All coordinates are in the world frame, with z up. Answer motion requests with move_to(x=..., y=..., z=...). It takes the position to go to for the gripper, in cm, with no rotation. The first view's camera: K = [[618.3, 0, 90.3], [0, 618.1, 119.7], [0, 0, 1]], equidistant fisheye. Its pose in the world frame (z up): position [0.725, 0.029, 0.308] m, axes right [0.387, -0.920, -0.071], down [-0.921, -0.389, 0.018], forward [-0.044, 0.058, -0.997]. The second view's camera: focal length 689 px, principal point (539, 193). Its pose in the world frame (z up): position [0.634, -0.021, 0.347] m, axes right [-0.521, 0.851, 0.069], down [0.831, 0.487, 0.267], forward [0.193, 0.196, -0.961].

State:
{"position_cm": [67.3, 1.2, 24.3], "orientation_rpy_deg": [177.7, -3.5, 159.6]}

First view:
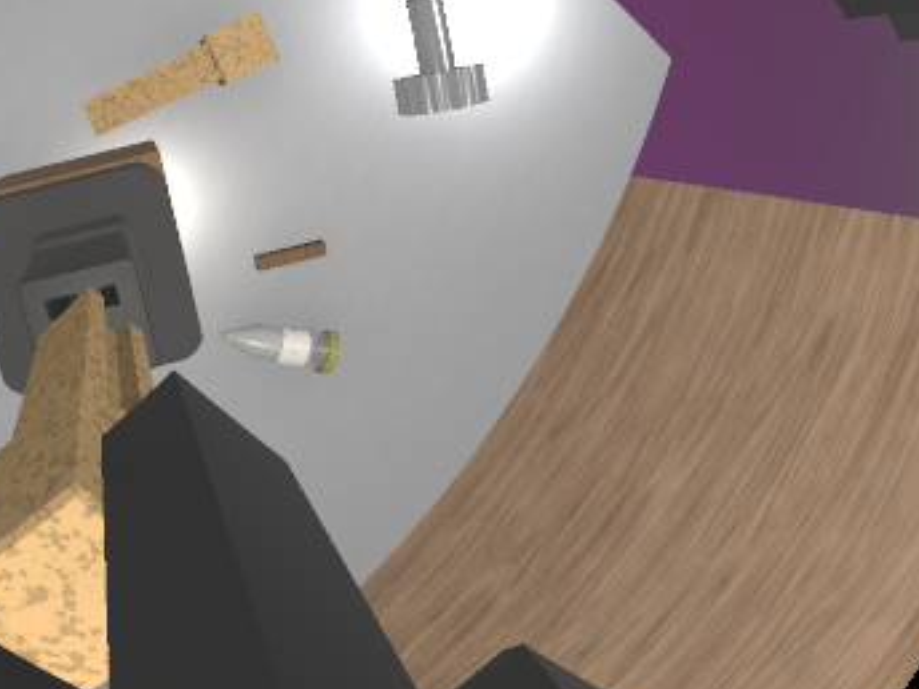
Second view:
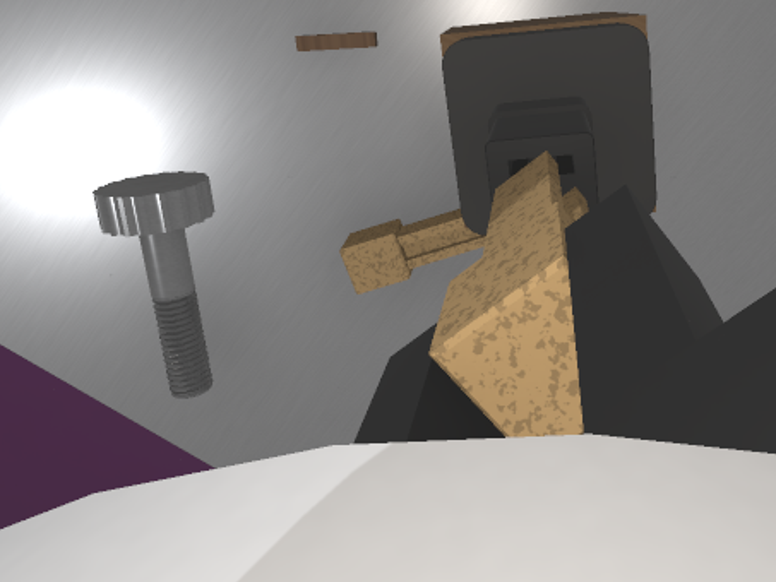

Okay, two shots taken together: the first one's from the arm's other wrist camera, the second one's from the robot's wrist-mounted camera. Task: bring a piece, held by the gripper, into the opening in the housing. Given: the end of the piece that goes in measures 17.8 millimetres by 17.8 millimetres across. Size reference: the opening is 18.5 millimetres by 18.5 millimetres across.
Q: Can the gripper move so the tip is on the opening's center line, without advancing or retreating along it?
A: move_to(x=67.3, y=1.3, z=24.3)
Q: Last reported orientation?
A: [177.7, -3.5, 159.6]
